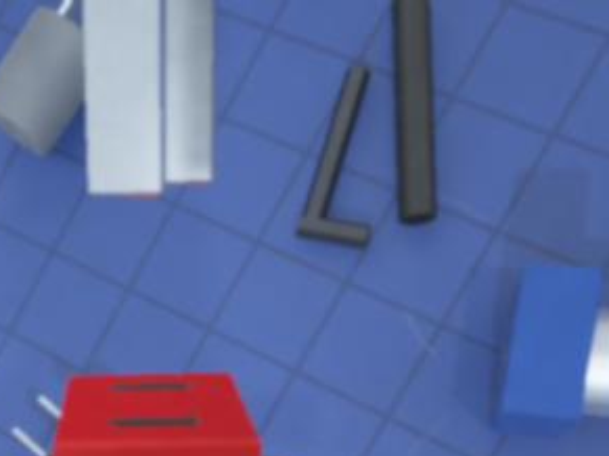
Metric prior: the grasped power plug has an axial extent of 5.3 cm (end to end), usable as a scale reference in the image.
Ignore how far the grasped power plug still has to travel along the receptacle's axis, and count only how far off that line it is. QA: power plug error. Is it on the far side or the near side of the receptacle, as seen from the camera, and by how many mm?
Far side, 3 mm
